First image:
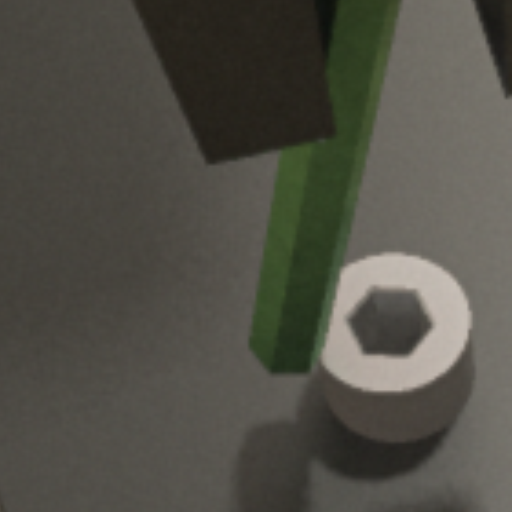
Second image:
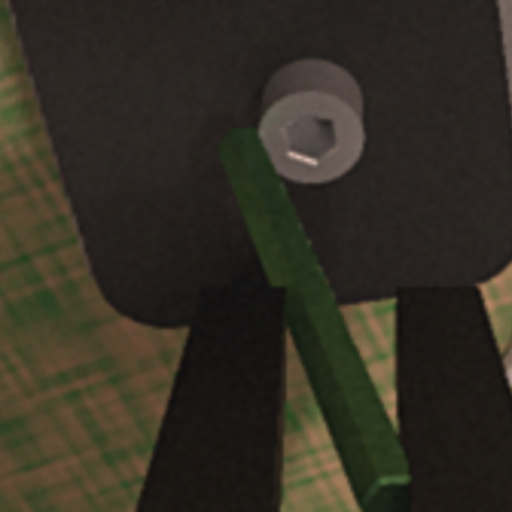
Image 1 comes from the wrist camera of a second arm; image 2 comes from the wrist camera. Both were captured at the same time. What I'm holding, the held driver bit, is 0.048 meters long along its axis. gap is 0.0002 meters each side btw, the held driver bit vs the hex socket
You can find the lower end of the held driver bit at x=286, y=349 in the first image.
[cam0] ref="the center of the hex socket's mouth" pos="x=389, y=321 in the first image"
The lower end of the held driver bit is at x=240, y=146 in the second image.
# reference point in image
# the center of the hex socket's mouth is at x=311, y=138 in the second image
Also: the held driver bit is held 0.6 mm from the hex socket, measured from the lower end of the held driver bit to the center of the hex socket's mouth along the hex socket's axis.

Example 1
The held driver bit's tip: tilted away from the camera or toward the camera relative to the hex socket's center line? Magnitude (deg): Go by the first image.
3 degrees toward

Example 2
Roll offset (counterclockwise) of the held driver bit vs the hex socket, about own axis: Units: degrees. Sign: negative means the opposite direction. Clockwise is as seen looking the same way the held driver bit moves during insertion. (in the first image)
13

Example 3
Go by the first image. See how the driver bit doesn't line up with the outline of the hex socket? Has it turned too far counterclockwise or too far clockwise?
counterclockwise

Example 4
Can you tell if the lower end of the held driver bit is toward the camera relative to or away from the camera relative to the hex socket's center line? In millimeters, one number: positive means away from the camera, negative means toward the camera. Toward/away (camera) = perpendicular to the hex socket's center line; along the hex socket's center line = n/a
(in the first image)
-0.8

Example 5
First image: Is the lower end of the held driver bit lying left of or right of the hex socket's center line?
Left

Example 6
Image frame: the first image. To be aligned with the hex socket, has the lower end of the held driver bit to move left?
No
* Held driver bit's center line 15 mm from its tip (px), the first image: x=318, y=183
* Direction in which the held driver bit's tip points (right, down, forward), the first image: [-0.23, 0.53, 0.81]
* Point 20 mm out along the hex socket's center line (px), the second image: x=307, y=266
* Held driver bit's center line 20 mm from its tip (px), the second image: x=291, y=264
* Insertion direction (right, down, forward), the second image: [0.00, -0.48, 0.87]
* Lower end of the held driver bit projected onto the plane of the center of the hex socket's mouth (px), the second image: x=241, y=143
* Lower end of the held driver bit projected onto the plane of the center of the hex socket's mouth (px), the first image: x=287, y=354
